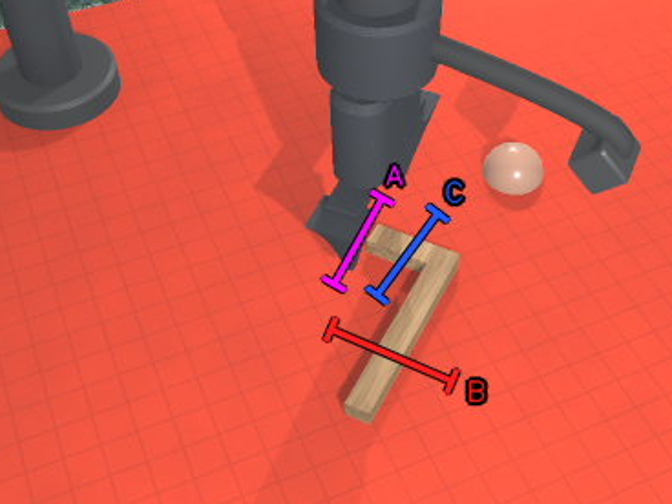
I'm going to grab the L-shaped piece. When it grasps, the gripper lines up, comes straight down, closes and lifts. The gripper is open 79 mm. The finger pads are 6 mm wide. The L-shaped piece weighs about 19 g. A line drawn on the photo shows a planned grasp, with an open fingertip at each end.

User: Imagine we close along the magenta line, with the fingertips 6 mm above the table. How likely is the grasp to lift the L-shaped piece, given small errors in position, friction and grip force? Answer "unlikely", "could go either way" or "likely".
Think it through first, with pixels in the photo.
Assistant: Open fingertips: (334, 284) and (382, 198)
Way in: clear.
Between the pads: nothing. They close 4 mm to the side of it.
Answer: unlikely
